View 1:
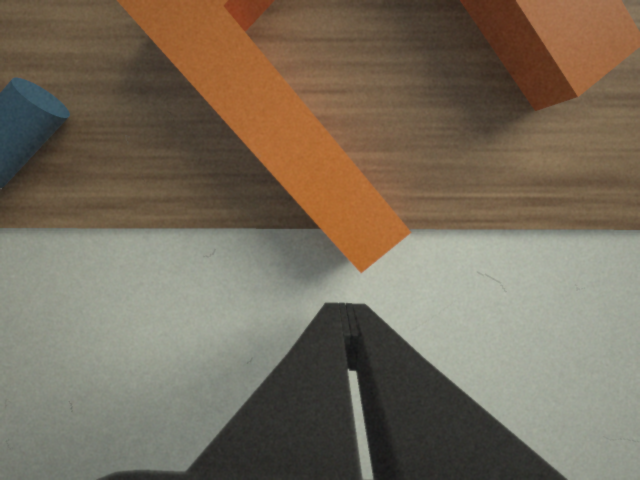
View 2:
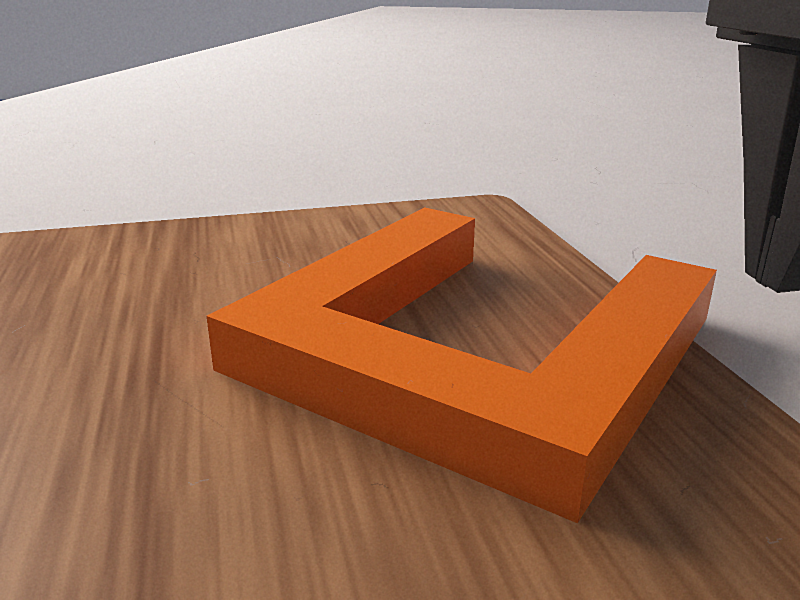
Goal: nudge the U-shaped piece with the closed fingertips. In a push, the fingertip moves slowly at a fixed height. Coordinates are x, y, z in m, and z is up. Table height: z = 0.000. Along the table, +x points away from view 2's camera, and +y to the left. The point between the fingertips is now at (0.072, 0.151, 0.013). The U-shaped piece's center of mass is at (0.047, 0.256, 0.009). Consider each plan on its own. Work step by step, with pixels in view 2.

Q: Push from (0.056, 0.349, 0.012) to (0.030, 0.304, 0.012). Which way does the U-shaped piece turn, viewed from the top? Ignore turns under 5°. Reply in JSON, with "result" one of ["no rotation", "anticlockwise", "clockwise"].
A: Center of mass: (461, 330)
Path: (155, 307) to (291, 349)
Looking along the push, its line passes 0.038 m right of the center of mass.
Pushing on the right turns it counterclockwise.
Answer: {"result": "anticlockwise"}

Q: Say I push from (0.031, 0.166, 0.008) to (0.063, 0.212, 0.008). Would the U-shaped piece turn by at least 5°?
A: Center of mass: (461, 330)
Path: (790, 361) to (596, 310)
Looking along the push, its line passes 0.037 m right of the center of mass.
Pushing on the right turns it counterclockwise.
Answer: Yes.

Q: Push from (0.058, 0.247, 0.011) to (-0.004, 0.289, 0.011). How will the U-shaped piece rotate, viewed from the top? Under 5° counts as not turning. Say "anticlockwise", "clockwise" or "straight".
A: Center of mass: (461, 330)
Path: (486, 308) to (334, 428)
Looking along the push, its line passes 0.001 m left of the center of mass.
That leaves almost no lever to turn it.
Answer: straight
